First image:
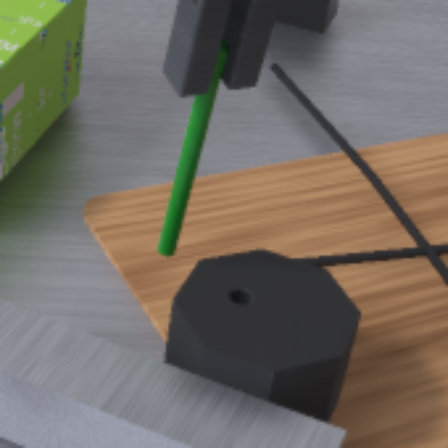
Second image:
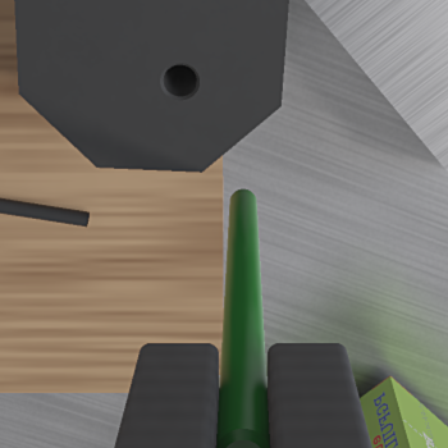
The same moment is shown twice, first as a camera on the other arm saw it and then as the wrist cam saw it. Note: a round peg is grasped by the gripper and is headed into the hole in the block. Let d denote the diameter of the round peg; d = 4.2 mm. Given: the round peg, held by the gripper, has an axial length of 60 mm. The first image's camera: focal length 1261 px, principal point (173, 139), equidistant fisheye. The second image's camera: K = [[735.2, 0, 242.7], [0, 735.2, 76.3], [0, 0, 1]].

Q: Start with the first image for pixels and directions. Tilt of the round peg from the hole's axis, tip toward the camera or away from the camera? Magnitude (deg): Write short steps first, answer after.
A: If it were straight, the round peg would be seen about 53° from end-on
It's seen about 46° from end-on
Its back end leans 53 - 46 = 7° toward the camera, so its tip points away from the camera
Final answer: away, 7°
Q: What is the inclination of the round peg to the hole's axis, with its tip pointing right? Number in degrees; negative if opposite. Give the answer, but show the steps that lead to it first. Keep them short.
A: Tip at (166, 251)
30 mm back along its center line: (190, 154)
If it were straight, that would be at (180, 141)
The difference has a component of 12.4 px right
At about 4.63 px/mm, that's 12.4 / 4.63 = 2.7 mm
Its back end leans asin(2.7 / 30) = 5° that way, so its tip points left
Final answer: -5
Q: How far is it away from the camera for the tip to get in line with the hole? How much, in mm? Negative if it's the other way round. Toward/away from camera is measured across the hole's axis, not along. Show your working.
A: The first image: tip at (166, 251), hole at (241, 295)
The second image: tip at (243, 200), hole at (180, 81)
Let g be the gap along the axis, d the offset away from the first image's camera, and s the offset to the right in the first image
s ≈ -18.4 mm
In the first image it looks 7.0 mm out along the axis: 0.78 g + 0.62 d + 0.03 s = 7.0
In the second image it looks 15.9 mm out along the axis: 0.33 g + 0.9 d - 0.3 s = 15.9
Solving: g = 0.7 mm, d = 11.3 mm
Final answer: -11.3
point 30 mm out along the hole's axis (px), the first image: (261, 185)
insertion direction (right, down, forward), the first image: [-0.11, 0.84, 0.53]
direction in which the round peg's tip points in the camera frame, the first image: [-0.18, 0.75, 0.63]
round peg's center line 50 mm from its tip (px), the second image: (243, 383)
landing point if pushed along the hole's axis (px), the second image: (243, 199)
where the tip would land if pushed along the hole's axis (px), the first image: (165, 252)
